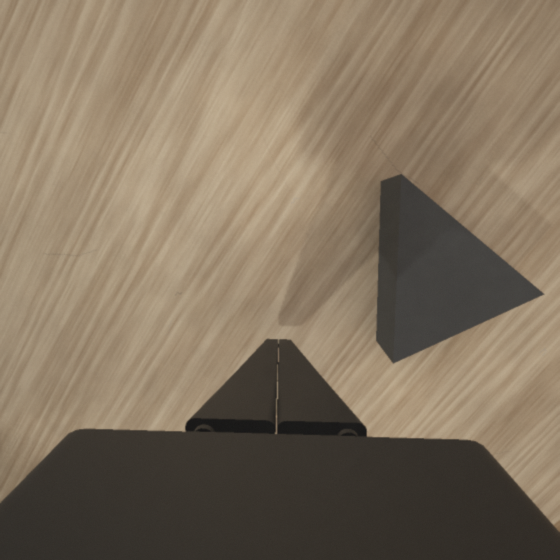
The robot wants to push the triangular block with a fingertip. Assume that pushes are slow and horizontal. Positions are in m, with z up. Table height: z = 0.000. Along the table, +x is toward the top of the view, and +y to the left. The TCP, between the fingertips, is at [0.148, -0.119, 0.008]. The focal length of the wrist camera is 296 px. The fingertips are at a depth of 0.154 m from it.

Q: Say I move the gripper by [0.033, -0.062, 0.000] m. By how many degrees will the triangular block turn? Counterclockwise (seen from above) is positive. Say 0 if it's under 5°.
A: 0
